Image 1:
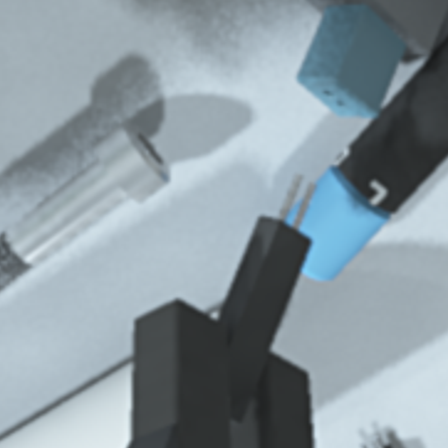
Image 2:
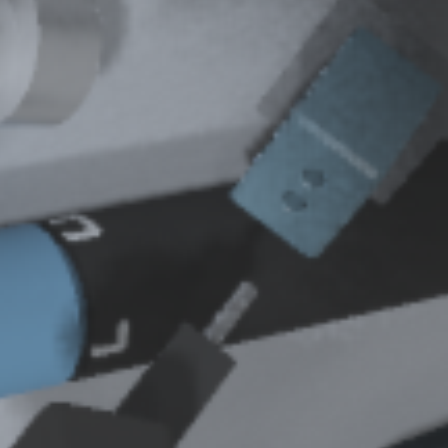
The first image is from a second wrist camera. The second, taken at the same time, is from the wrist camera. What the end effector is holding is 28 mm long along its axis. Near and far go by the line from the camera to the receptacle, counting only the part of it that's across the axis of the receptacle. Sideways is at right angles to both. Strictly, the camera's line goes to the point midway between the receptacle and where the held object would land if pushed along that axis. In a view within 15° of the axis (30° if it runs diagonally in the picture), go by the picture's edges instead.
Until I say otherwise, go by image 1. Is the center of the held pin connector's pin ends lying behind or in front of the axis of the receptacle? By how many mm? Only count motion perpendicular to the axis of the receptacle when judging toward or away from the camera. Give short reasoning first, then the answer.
Image 1: leading end at [306, 179], receptacle at [335, 100]
Image 2: leading end at [238, 301], receptacle at [302, 190]
Let g be the gap along the axis, d the offset away from image 1's camera, and s the offset to the right in image 1
s ≈ 0.4 mm
In image 1 it looks 9.7 mm out along the axis: 0.94 g + 0.35 d = 9.7
In image 2 it looks 0.6 mm across the axis (right is positive): -0.77 d + 0.64 s = 0.6
Solving: g = 10.5 mm, d = -0.4 mm
Answer: In front, 0.4 mm

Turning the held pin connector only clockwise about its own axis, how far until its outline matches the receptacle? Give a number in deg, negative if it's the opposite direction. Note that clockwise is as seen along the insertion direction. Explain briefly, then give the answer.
Across its leading end, its midline runs from [296, 173] to [315, 185]
Matched to the receptacle, that would run from [296, 173] to [315, 185]
So it's rolled about 0°
Answer: 0

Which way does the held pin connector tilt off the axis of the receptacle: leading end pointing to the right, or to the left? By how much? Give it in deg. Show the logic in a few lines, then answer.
Leading end at [306, 179]
20 mm back along its center line: [240, 343]
If it were straight, that would be at [238, 341]
The difference has a component of 2.2 px to the right
At about 9.16 px/mm, that's 2.2 / 9.16 = 0.2 mm
Its rear end leans asin(0.2 / 20) = 1° that way, so its leading end points to the left
Answer: Left, 1°

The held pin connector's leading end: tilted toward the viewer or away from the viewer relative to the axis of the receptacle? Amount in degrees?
Toward, 3°

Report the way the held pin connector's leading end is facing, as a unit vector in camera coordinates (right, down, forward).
[0.38, -0.90, 0.22]

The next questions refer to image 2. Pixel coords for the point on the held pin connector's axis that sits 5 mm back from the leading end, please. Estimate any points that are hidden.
[198, 355]

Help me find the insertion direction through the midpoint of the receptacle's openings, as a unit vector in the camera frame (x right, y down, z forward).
[0.47, -0.54, 0.70]

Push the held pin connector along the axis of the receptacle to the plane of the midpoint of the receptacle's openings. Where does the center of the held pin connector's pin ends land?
[311, 196]

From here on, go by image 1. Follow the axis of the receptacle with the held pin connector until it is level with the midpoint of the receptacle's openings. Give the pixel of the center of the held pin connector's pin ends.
[339, 100]
